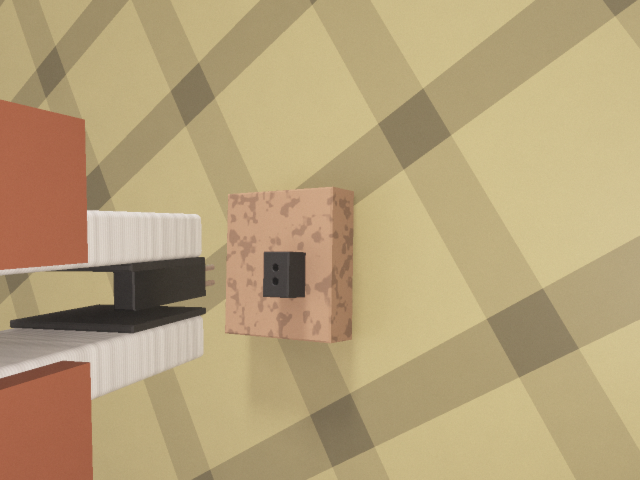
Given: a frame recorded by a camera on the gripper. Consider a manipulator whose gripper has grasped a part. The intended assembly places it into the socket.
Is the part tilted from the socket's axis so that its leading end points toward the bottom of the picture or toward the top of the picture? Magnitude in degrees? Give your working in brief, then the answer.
Leading end at [212, 274]
30 mm back along its center line: [131, 287]
If it were straight, that would be at [100, 275]
The difference has a component of 12.0 px toward the bottom of the picture
At about 5.43 px/mm, that's 12.0 / 5.43 = 2.2 mm
Its tail end leans asin(2.2 / 30) = 4° that way, so its leading end points toward the top of the picture
So: up, 4°
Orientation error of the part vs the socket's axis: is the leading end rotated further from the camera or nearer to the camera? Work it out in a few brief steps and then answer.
If it were straight, the part would be seen about 43° from end-on
It's seen about 29° from end-on
Its tail end leans 43 - 29 = 14° nearer to the camera, so its leading end points further from the camera
So: further
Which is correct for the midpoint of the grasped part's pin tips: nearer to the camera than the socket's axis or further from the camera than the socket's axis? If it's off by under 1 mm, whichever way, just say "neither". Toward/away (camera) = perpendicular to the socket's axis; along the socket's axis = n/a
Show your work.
Leading end at [212, 274], socket at [275, 274]
Gap along the axis ≈ 23.4 mm
Pushed straight in, it lands at [275, 274]
Its miss has a component of 0.1 px further from the camera
Scale that way ≈ 3.06 px/mm
Offset = 0.1 / 3.06 = 0.0 mm
So: neither
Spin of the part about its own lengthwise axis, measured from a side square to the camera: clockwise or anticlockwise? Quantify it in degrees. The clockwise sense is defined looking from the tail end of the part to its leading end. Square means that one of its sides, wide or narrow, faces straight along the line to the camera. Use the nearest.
clockwise, 8°
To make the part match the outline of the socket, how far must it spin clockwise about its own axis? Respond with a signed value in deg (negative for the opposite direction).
0
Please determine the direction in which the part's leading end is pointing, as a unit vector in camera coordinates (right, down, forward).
[0.32, -0.02, 0.95]
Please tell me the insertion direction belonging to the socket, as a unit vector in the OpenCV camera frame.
[0.55, 0.04, 0.83]
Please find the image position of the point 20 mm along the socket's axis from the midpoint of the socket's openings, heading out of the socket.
[222, 274]
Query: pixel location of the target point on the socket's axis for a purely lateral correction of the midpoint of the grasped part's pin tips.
[212, 274]
